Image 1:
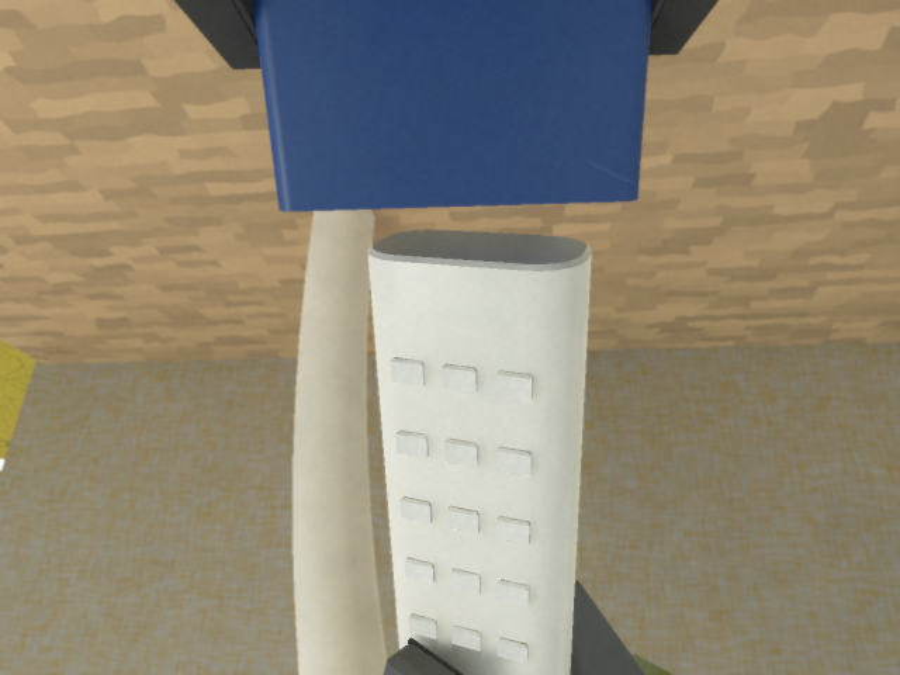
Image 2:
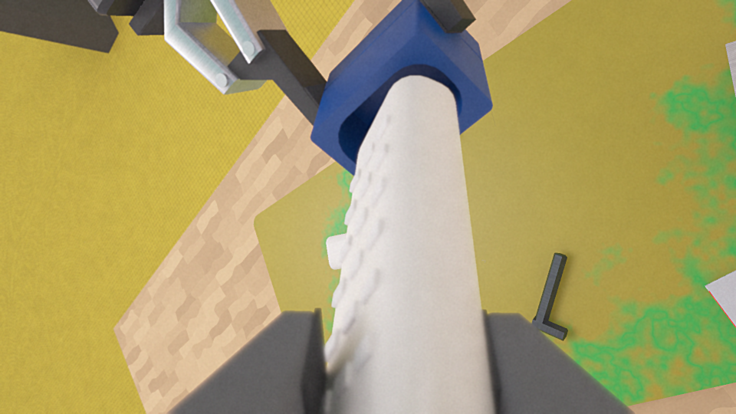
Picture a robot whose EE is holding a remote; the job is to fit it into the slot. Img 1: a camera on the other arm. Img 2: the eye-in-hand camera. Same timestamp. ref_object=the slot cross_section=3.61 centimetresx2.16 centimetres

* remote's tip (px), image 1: [477, 245]
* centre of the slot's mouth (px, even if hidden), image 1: [457, 187]
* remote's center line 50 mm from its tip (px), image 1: [482, 532]
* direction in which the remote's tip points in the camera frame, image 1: [-0.03, -0.93, -0.38]
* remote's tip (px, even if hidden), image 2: [405, 131]
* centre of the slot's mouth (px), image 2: [398, 122]
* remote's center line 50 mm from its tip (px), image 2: [401, 269]
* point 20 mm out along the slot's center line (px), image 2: [395, 163]
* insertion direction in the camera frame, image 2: [0.08, -0.61, 0.79]
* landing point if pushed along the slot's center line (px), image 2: [405, 116]
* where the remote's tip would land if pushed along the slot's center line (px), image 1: [476, 187]

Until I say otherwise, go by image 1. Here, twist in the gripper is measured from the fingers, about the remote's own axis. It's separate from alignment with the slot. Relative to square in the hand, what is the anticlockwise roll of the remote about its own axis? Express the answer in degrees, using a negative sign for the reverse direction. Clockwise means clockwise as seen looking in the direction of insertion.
-26

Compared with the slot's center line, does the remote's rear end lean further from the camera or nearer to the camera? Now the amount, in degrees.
further, 1°

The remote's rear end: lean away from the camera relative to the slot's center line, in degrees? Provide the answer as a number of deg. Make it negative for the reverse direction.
1

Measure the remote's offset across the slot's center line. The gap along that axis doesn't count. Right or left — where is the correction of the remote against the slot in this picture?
Left

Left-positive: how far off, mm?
-3 mm

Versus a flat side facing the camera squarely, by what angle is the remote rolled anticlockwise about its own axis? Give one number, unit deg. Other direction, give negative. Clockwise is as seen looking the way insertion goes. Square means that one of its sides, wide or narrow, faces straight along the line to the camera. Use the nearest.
18

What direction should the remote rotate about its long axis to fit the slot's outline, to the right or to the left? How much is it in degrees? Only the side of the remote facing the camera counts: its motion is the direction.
right, 20°
